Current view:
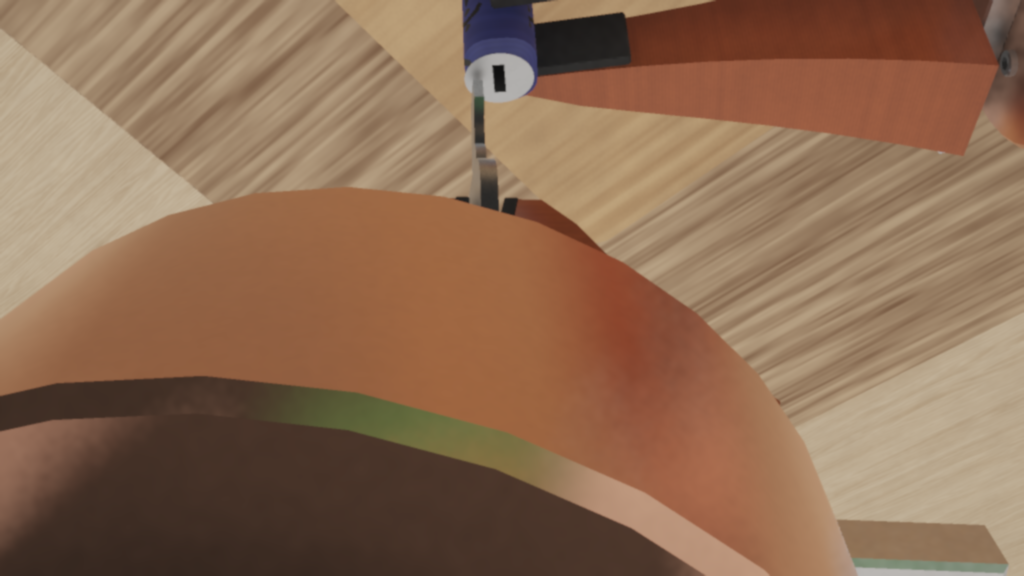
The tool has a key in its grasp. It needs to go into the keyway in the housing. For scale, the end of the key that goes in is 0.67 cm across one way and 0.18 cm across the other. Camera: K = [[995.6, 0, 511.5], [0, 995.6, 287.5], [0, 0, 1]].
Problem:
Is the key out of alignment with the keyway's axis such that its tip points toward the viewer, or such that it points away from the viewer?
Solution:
toward

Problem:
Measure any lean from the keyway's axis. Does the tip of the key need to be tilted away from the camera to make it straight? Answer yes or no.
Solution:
yes

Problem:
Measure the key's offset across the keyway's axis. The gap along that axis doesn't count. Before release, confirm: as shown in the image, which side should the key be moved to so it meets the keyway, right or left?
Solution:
Right

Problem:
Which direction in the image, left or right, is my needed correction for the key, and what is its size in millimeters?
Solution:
Right, 4.0 mm

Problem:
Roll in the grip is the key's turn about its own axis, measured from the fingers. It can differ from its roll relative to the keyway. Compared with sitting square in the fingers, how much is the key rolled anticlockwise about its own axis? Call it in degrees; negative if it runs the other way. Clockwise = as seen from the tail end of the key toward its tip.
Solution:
-10

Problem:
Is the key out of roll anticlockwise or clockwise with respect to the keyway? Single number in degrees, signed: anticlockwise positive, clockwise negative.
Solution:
-10

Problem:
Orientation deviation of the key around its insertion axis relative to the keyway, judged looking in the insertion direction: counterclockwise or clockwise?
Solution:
clockwise

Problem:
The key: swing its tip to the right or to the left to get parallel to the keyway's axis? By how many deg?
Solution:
left, 1°
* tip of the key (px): [477, 83]
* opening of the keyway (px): [499, 78]
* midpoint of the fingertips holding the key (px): [487, 230]
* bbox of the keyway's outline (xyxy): [492, 64, 506, 92]
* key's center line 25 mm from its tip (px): [480, 197]
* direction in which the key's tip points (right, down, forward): [-0.04, -0.87, 0.48]
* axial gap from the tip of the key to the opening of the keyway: 1.1 mm
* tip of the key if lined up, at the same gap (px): [499, 82]
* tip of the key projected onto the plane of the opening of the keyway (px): [477, 79]
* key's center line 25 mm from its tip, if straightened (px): [481, 193]
